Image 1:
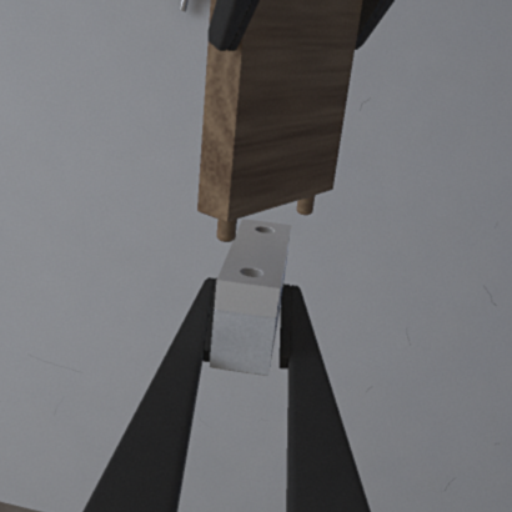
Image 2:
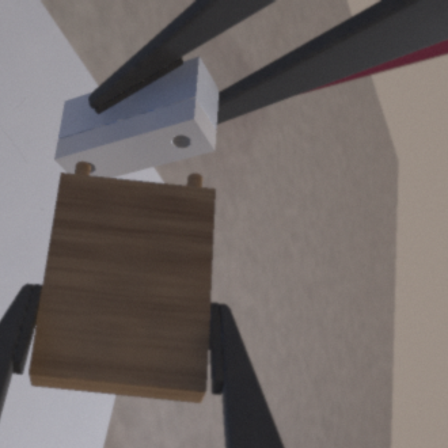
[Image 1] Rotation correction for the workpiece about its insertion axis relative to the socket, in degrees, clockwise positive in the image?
-32

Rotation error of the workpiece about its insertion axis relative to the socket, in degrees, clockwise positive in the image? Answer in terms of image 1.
+32

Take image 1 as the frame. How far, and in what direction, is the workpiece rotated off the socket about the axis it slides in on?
32 degrees clockwise

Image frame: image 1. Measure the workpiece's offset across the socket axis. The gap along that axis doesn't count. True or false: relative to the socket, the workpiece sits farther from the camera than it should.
False

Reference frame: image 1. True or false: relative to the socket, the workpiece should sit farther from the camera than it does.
True

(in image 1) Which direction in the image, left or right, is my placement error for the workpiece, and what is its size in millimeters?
Right, 1.7 mm
